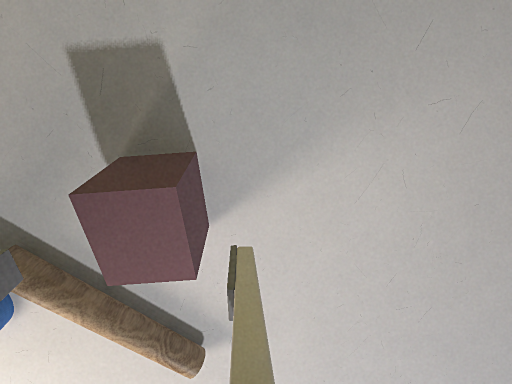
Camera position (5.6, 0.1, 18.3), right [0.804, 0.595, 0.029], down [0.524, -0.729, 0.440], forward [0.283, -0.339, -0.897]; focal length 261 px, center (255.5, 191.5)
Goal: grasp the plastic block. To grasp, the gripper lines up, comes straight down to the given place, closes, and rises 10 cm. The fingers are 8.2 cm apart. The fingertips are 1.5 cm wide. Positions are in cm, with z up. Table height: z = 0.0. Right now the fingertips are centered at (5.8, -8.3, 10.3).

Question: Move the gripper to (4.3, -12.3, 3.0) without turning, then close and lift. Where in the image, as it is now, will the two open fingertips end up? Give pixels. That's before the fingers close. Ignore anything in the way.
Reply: (62, 217) and (185, 215)

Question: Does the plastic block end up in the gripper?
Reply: No
